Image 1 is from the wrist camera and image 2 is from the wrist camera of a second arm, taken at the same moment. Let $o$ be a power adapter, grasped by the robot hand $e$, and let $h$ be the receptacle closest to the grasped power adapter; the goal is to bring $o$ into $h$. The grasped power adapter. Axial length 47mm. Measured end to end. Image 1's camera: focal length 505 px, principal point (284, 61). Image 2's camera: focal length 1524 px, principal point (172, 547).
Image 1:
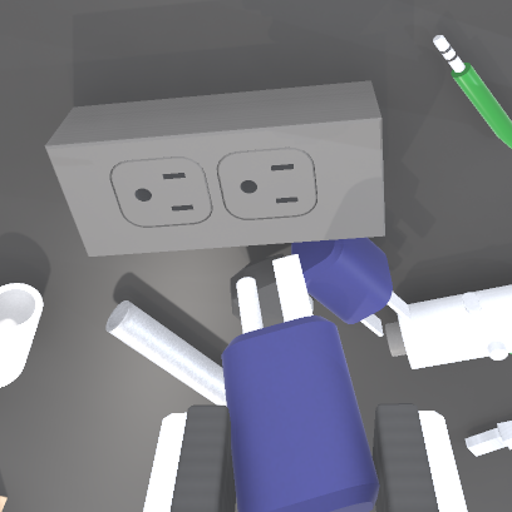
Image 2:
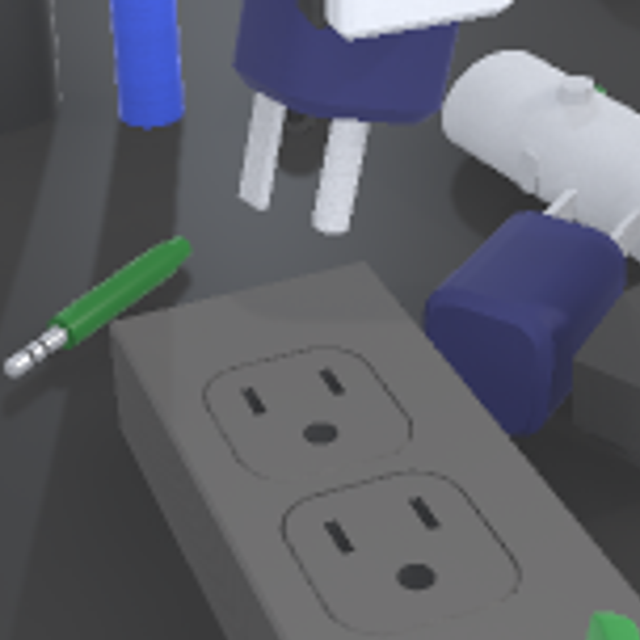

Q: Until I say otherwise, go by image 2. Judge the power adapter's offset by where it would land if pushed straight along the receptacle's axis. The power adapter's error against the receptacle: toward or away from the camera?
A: Away
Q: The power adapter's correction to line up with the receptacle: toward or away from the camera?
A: Toward
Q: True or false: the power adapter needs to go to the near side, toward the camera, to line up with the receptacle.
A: True
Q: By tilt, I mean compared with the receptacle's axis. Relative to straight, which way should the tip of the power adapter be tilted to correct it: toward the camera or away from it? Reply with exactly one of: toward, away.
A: away
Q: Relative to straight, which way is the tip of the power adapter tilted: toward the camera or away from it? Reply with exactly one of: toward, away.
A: toward
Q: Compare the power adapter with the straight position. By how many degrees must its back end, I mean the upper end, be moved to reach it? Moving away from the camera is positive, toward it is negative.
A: -16°
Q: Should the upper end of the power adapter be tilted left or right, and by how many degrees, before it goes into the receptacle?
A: Left, 11 degrees
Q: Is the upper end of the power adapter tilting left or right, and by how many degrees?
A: Right, 11 degrees
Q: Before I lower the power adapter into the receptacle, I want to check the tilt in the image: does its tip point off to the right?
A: No
